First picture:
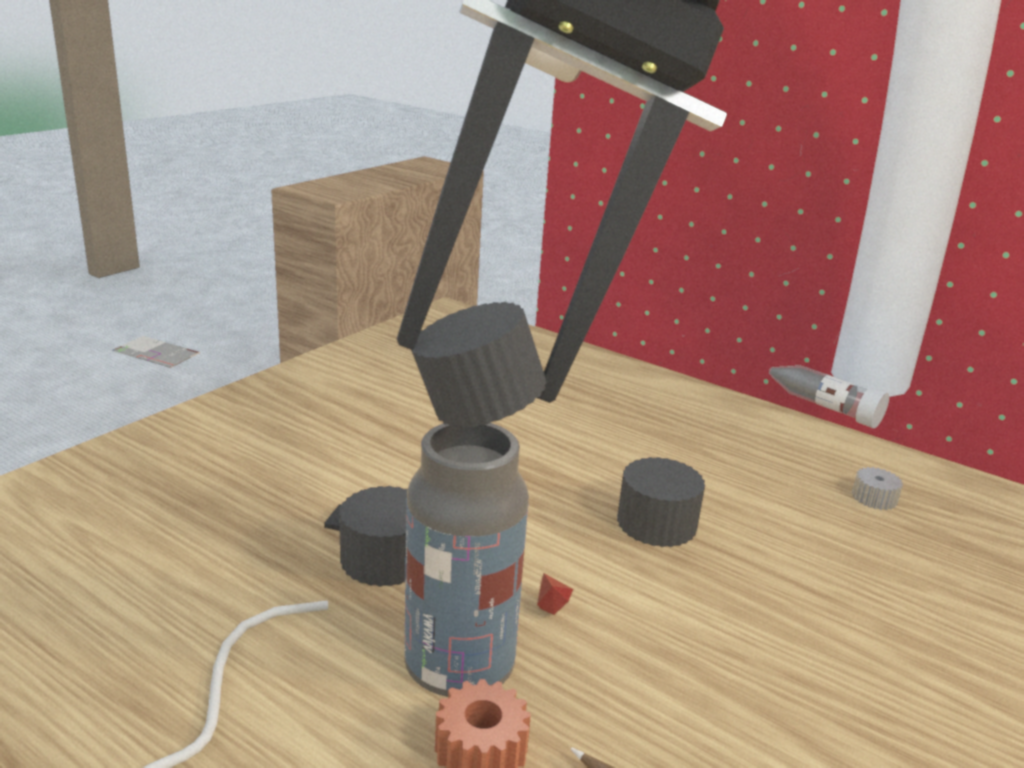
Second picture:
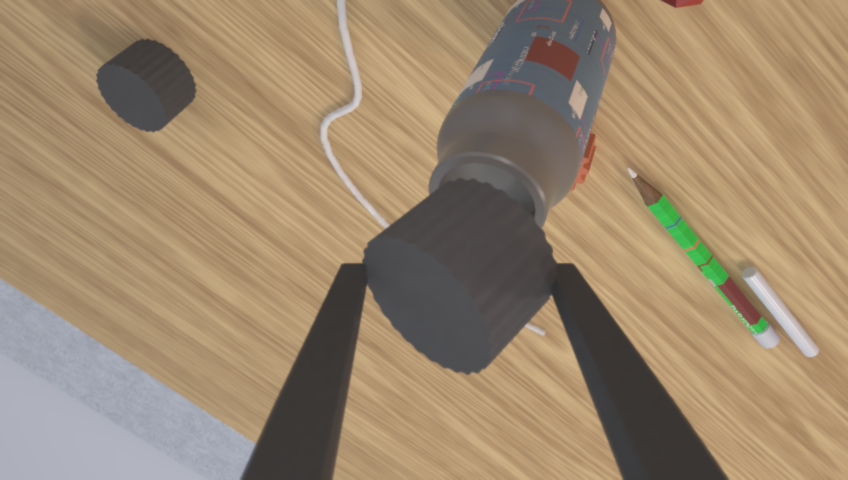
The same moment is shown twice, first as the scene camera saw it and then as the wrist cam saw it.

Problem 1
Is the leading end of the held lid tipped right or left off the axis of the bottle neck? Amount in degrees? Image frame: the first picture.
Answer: 21° right
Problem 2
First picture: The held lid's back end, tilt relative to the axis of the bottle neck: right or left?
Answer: left
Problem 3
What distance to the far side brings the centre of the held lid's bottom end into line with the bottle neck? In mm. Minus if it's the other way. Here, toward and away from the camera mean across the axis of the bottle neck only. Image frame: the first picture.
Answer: -3.0
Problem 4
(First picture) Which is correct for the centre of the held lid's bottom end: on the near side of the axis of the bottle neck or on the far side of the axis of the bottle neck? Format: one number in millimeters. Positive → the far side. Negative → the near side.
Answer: +3.0
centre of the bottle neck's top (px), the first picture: [470, 442]
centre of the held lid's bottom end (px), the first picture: [490, 396]
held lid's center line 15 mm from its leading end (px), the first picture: [478, 362]
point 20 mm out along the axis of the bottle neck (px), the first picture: [473, 396]
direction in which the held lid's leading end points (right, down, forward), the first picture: [0.29, 0.86, 0.41]
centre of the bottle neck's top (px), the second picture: [485, 203]
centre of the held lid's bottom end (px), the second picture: [490, 246]
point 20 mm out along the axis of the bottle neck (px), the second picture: [465, 248]
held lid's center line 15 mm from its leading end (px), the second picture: [457, 276]
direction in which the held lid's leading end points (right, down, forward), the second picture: [0.66, -0.54, 0.52]
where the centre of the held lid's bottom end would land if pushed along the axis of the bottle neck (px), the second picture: [507, 202]
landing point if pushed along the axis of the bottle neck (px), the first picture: [488, 439]
